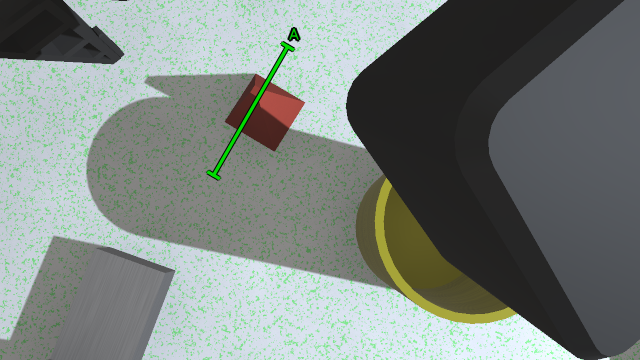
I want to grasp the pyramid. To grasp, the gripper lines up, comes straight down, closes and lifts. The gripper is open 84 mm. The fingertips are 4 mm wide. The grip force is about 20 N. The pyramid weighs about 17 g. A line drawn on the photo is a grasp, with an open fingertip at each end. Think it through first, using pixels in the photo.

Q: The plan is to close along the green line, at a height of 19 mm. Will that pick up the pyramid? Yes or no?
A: Open fingertips: [213, 175] and [287, 46]
Way in: clear.
The fingers overlap it by 21 mm from their tips.
Width at the pads: 20 mm
Once gripped, the pads press on it about 20° from head-on.
Weight: about 17 g
Center of mass: [262, 106], 3 mm horizontally from the middle of where it's gripped
The pads can hold that.
Answer: Yes
